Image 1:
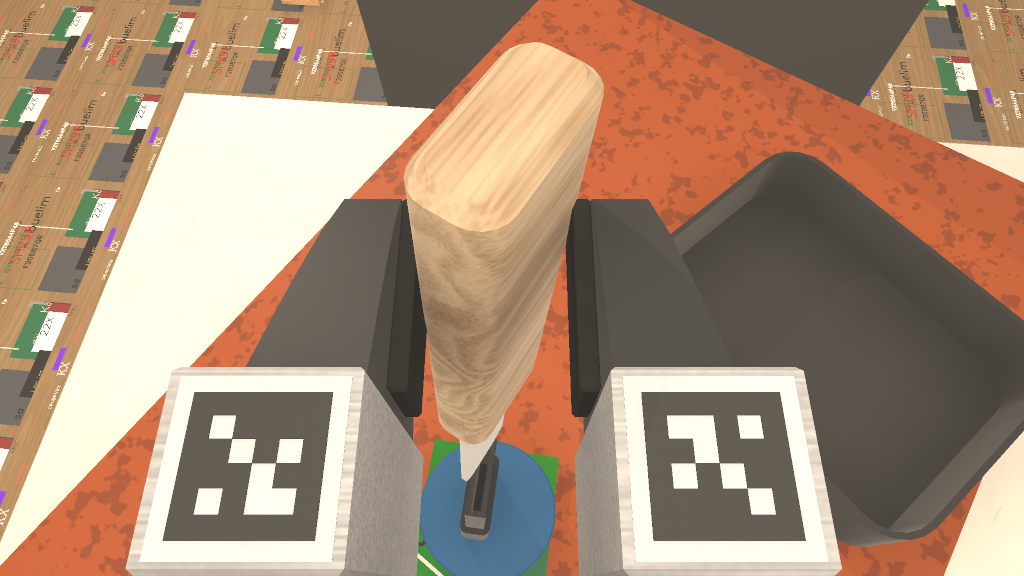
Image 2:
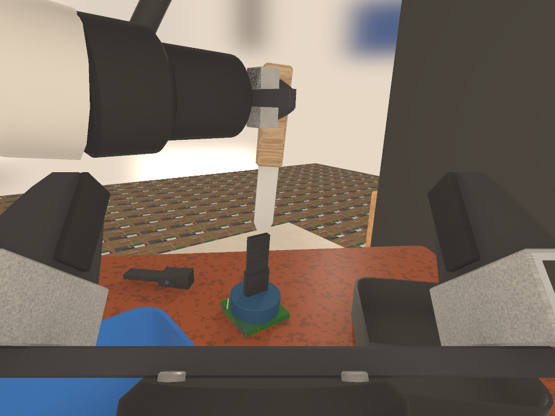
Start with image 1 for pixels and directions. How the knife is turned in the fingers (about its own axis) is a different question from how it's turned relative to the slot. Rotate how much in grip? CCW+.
+31°
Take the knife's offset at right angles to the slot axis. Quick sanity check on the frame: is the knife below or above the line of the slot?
Above
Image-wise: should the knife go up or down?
Down
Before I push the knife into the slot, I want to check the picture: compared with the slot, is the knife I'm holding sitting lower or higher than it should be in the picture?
higher
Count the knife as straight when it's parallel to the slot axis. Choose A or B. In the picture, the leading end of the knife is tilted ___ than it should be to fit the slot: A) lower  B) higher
A
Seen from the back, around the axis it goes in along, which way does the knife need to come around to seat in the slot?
Counterclockwise
